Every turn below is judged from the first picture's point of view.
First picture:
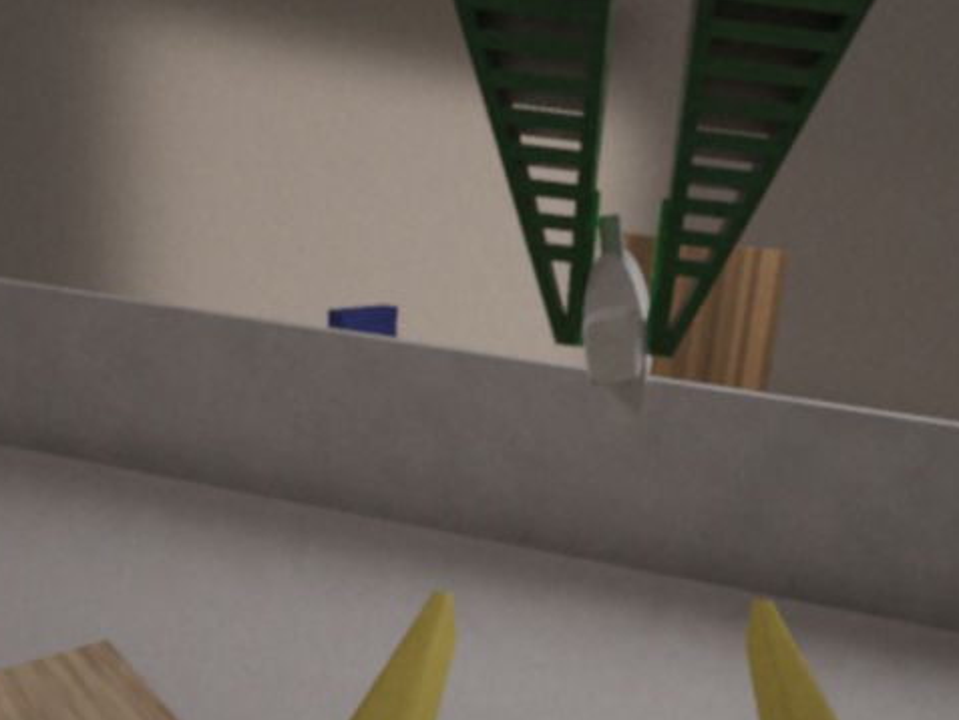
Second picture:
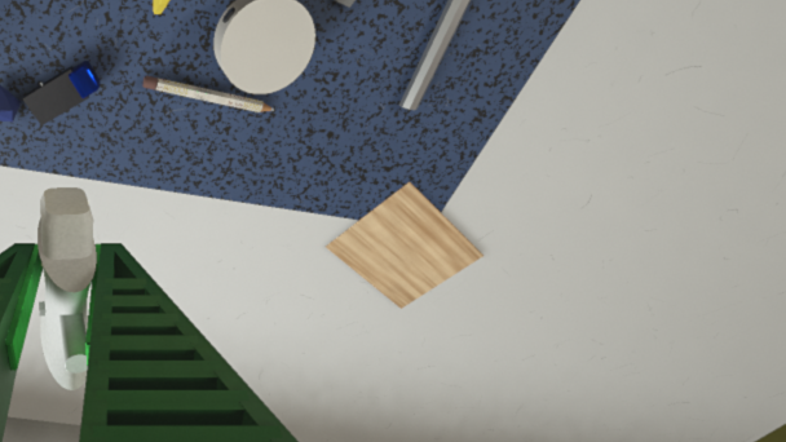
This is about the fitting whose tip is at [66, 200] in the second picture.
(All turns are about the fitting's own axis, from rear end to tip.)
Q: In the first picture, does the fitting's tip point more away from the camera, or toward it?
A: toward

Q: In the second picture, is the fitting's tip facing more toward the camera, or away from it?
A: toward

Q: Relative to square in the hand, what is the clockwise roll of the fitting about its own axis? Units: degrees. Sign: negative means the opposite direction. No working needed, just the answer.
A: -12
